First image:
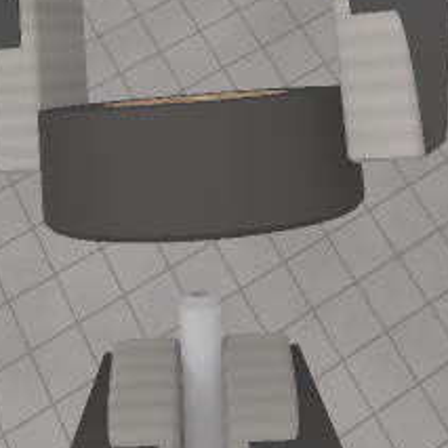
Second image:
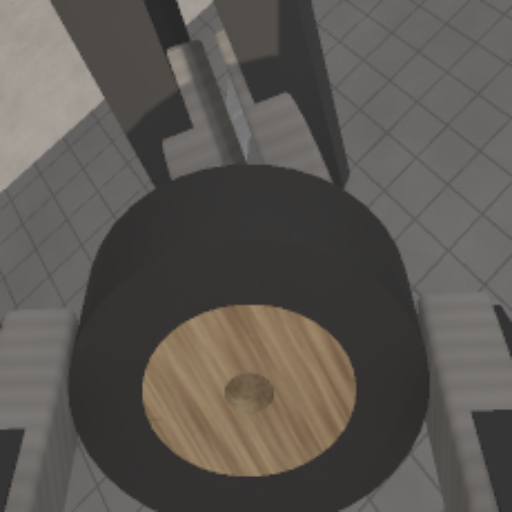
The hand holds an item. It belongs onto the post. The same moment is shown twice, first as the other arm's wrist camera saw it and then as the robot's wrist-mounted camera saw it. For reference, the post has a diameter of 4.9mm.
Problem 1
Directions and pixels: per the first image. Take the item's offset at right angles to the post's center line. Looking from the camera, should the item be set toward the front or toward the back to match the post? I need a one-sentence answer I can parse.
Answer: It should be set toward the back.
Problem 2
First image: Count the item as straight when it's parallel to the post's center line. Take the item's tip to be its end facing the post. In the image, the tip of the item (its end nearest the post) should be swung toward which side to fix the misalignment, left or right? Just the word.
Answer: left
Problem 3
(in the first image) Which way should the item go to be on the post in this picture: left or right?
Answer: left
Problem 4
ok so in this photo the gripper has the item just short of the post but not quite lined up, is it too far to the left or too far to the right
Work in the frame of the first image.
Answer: too far to the right
